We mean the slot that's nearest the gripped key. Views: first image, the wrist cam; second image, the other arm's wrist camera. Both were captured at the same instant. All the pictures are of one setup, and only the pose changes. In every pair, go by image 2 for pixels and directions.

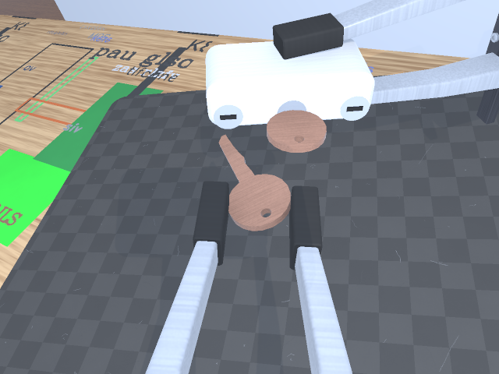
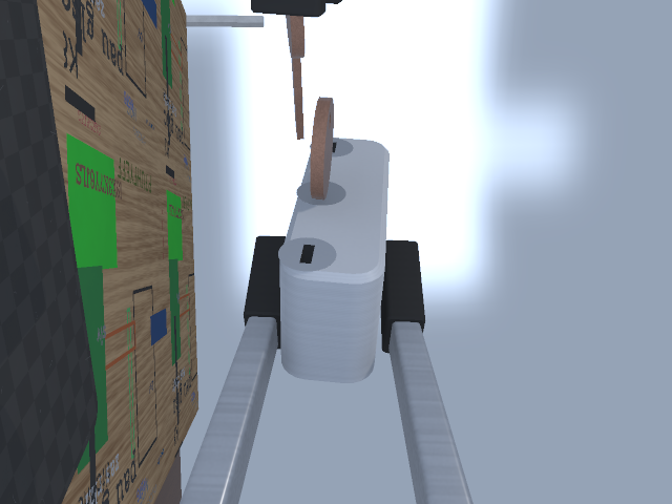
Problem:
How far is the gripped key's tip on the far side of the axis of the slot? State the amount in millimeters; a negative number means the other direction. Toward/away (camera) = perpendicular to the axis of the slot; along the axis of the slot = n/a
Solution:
3.5

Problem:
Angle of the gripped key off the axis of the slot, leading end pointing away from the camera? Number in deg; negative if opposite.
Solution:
16

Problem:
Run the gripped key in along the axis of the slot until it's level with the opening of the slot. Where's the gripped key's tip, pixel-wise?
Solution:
(300, 141)

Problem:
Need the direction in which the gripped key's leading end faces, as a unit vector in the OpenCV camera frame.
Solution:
[0.00, 0.62, 0.78]

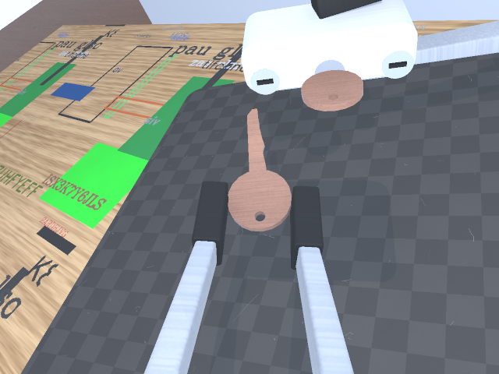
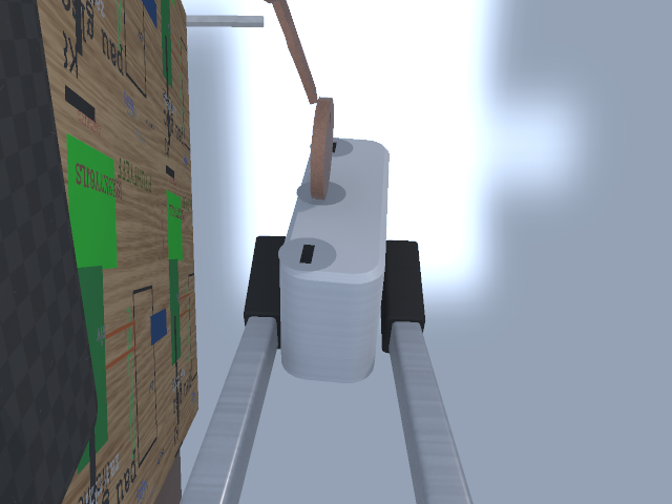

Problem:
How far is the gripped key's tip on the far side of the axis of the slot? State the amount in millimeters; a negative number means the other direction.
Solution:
5.5

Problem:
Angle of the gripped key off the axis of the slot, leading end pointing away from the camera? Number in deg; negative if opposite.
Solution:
0

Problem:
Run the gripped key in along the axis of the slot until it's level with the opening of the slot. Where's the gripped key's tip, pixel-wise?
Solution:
(313, 138)

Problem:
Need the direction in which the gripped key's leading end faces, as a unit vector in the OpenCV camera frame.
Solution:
[0.30, 0.78, 0.54]

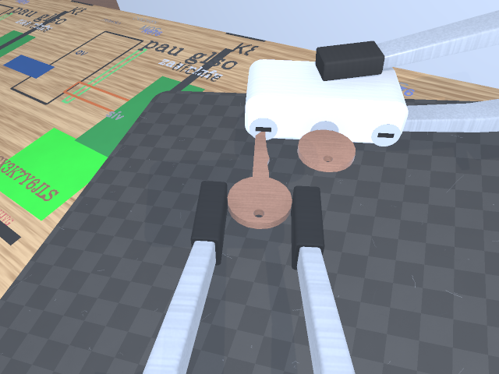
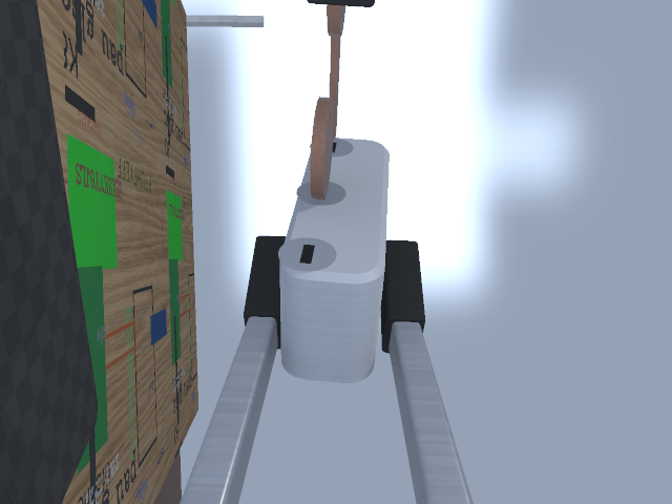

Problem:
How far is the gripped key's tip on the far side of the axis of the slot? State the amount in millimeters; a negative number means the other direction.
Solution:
0.0

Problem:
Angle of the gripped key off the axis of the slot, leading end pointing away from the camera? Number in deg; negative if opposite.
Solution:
0

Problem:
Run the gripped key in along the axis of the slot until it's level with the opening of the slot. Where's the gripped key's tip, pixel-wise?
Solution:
(331, 147)

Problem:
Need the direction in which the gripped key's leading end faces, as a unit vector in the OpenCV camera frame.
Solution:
[-0.04, 0.82, 0.57]
